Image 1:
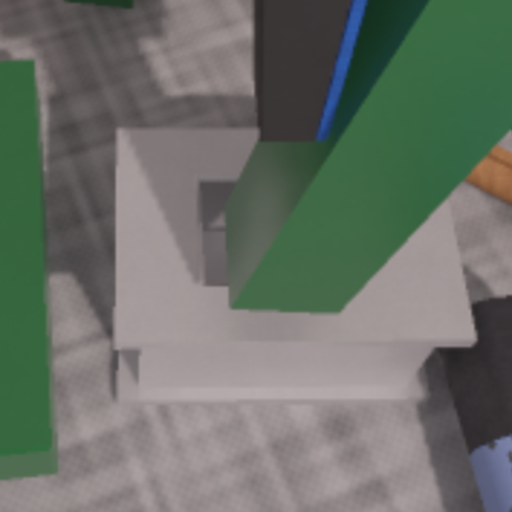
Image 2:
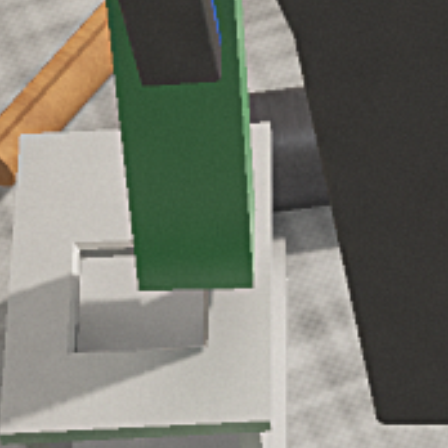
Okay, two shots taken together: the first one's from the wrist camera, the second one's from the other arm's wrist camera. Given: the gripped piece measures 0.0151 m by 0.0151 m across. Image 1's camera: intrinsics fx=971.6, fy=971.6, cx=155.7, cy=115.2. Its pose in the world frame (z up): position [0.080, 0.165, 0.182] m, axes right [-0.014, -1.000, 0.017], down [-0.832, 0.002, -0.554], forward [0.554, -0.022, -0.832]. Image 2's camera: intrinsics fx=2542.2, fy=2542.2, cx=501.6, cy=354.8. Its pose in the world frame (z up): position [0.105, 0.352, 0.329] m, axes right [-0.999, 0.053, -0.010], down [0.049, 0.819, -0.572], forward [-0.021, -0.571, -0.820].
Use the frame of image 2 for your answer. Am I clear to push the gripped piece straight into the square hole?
No. Tilt the gripped piece's top 4 degrees left and 8 degrees to the near side, pivoting on its tip. Move the gripped piece 8.7 mm left. Then push it straight in.
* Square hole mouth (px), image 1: [259, 228]
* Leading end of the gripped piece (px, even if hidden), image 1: [278, 261]
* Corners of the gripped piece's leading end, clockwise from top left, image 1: [227, 212], [322, 218], [332, 311], [232, 306]
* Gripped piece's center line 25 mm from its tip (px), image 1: [336, 178]
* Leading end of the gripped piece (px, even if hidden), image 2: [198, 252]
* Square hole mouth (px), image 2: [139, 294]
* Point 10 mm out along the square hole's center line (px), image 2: [129, 249]
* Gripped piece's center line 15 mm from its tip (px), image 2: [190, 169]
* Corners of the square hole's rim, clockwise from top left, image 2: [78, 246], [204, 240], [202, 343], [72, 349]
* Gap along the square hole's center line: 6.9 mm
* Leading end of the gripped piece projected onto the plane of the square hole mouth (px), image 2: [203, 283]
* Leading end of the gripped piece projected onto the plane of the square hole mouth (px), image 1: [272, 281]
